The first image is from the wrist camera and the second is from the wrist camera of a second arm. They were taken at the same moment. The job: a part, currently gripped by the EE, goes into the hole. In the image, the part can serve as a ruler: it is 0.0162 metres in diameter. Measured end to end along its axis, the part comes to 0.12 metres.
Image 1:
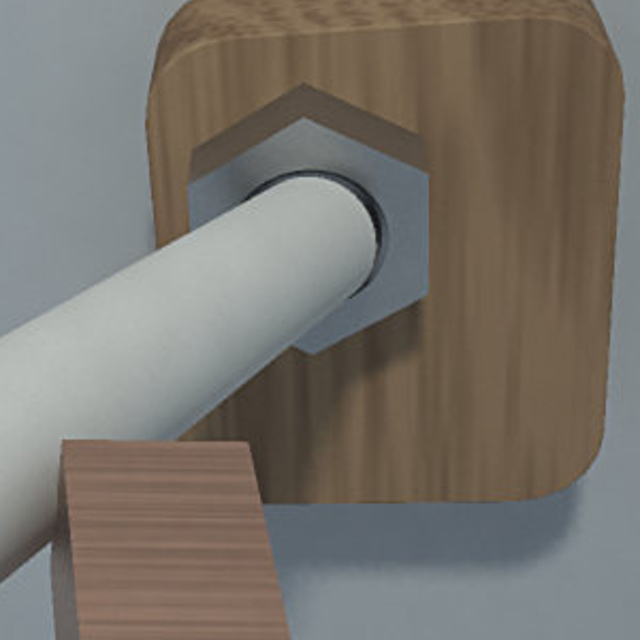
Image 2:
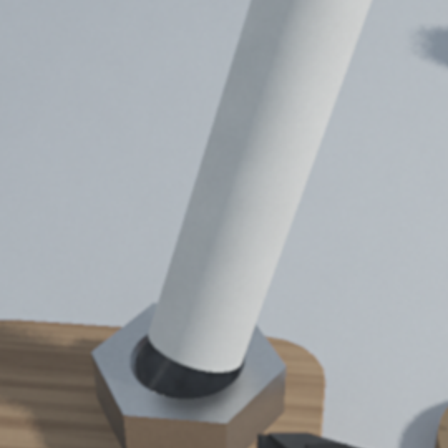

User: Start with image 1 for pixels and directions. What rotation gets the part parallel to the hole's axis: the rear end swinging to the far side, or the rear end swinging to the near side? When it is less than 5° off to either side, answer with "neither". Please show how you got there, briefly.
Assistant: Tip at (309, 242)
50 mm back along its center line: (158, 345)
If it were straight, that would be at (312, 481)
The difference has a component of 113.4 px to the near side
At about 8.58 px/mm, that's 113.4 / 8.58 = 13.2 mm
Its rear end leans asin(13.2 / 50) = 15° that way, so its tip points to the far side
=> Far side
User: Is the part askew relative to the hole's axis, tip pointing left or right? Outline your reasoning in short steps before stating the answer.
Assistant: Tip at (309, 242)
50 mm back along its center line: (158, 345)
If it were straight, that would be at (312, 481)
The difference has a component of 151.4 px left
At about 10.39 px/mm, that's 151.4 / 10.39 = 14.6 mm
Its rear end leans asin(14.6 / 50) = 17° that way, so its tip points right
=> Right
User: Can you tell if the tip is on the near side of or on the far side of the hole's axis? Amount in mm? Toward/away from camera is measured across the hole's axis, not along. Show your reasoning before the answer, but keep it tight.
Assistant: Image 1: tip at (309, 242), hole at (308, 240)
Image 2: tip at (195, 345), hole at (187, 359)
Let g be the gap along the axis, d the offset away from image 1's camera, and s the offset to the right in image 1
s ≈ 0.2 mm
In image 1 it looks 0.2 mm out along the axis: 0.46 g + 0.89 d = 0.2
In image 2 it looks 2.2 mm out along the axis: 0.75 g + 0.13 d - 0.65 s = 2.2
Solving: g = 3.4 mm, d = -1.5 mm
=> 1.5 mm to the near side
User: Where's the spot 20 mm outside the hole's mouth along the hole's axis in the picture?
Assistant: (309, 322)
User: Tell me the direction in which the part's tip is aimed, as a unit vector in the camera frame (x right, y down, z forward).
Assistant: [0.48, -0.25, 0.84]
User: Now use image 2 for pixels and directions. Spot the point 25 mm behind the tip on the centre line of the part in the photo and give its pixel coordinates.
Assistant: (241, 207)
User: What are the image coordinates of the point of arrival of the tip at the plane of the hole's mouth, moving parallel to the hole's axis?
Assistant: (195, 360)
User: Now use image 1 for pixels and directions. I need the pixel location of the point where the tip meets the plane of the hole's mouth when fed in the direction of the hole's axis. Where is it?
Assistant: (309, 229)
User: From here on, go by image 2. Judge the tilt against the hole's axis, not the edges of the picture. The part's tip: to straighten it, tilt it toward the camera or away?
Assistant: Away, by 14°.
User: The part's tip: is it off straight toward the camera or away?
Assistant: Toward, by 14°.
